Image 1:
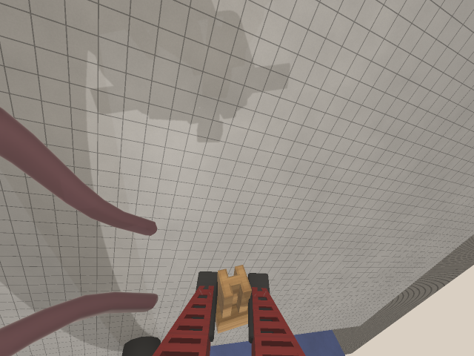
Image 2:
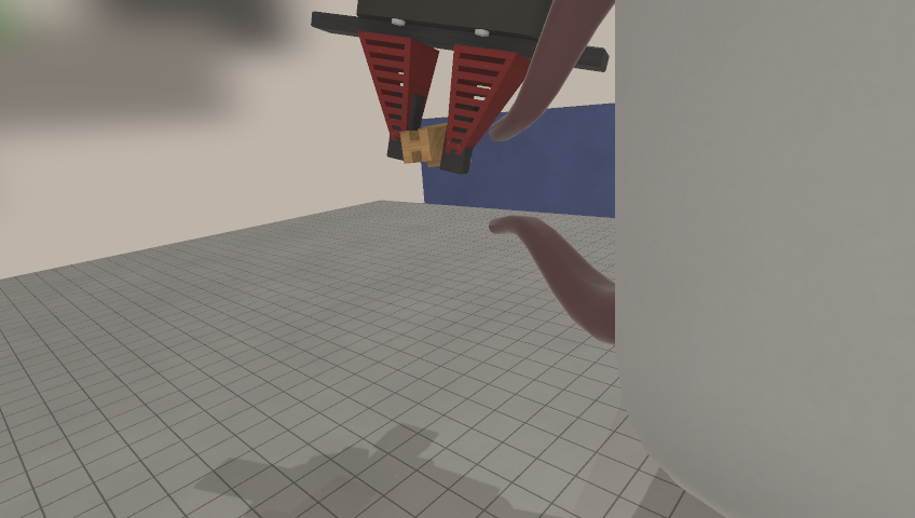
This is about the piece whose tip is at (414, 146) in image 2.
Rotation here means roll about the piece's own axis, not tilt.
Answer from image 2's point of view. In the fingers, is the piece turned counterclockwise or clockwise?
Counterclockwise

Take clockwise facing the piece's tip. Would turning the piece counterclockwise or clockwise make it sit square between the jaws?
Clockwise

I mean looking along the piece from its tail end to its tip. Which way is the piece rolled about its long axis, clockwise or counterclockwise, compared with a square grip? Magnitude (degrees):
Clockwise, 18 degrees

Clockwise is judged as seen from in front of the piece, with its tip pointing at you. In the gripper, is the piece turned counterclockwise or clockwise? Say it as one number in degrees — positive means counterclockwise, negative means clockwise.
18
